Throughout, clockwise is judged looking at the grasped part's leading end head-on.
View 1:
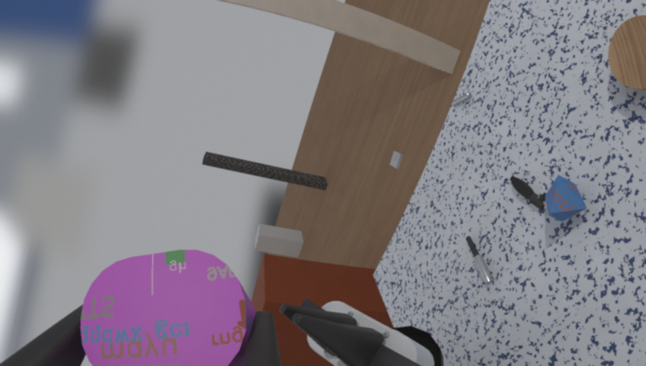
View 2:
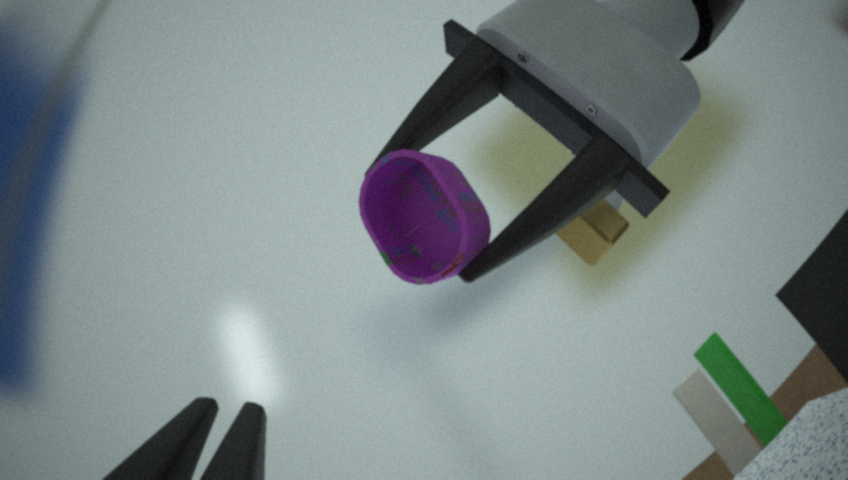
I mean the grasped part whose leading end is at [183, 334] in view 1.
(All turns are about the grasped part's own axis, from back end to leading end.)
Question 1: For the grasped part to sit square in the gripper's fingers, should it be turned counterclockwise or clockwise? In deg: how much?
Counterclockwise, 13°

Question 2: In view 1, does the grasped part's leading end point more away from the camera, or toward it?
Away
